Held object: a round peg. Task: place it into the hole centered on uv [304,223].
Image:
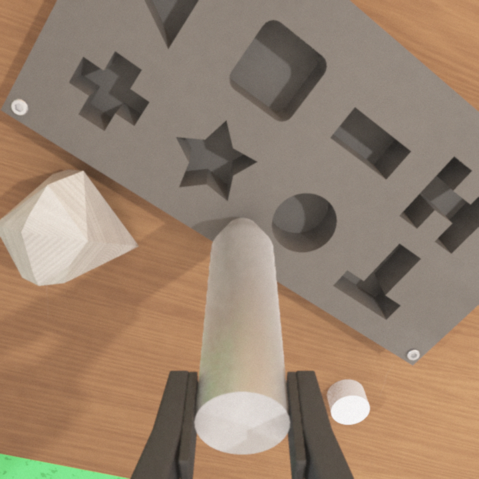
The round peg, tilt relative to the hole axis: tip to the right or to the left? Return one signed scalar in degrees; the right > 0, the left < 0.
+3

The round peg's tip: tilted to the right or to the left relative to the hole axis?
right

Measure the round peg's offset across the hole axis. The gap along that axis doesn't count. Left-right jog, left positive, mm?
-26 mm

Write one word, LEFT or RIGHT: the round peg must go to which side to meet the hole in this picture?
RIGHT

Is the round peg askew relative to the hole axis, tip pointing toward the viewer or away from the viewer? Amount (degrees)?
toward, 5°

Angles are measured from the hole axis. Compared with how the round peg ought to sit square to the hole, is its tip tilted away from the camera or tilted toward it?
Toward it
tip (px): [242, 232]
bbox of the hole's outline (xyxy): [271, 193, 336, 252]
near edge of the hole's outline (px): [299, 193]
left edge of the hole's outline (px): [272, 230]
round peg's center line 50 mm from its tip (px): [242, 311]
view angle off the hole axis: 26°
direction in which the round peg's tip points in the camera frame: [0.00, -0.53, 0.85]
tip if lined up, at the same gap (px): [305, 228]
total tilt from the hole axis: 6°
